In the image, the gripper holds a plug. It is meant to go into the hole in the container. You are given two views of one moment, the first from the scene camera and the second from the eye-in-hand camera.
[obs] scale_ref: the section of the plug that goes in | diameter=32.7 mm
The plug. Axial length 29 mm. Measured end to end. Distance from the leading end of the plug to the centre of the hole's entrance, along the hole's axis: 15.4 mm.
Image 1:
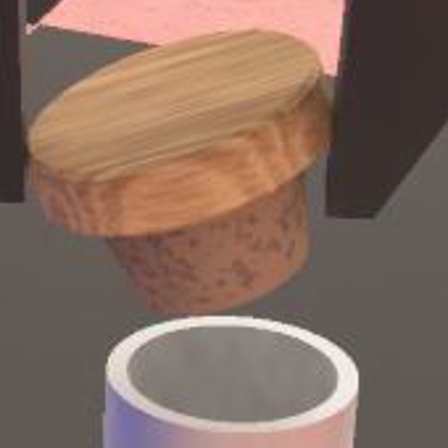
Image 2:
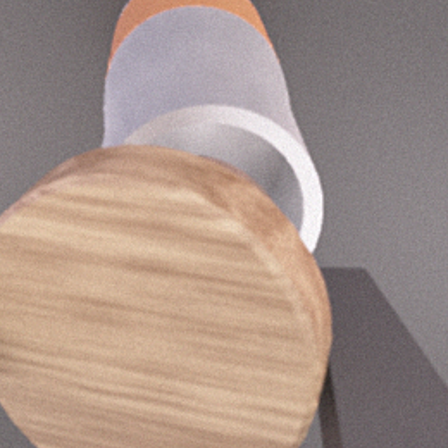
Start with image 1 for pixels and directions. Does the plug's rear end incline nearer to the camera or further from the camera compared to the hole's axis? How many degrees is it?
2 degrees nearer

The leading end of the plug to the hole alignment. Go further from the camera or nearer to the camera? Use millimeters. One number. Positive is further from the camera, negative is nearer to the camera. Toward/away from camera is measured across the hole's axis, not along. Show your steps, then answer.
Image 1: leading end at (223, 269), hole at (232, 372)
Image 2: leading end at (200, 236), hole at (208, 213)
Let g be the gap along the axis, d the offset away from image 1's camera, and s the offset to the right in image 1
s ≈ -2.4 mm
In image 1 it looks 15.5 mm out along the axis: 0.89 g + 0.46 d = 15.5
In image 2 it looks 3.2 mm out along the axis: 0.46 g - 0.88 d + 0.15 s = 3.2
Solving: g = 15.4 mm, d = 4.0 mm
=> -4.0
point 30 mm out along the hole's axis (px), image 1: (244, 191)
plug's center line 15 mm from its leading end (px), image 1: (195, 182)
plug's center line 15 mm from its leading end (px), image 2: (168, 289)
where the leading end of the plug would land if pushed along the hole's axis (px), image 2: (196, 191)
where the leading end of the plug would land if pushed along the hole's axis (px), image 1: (218, 359)
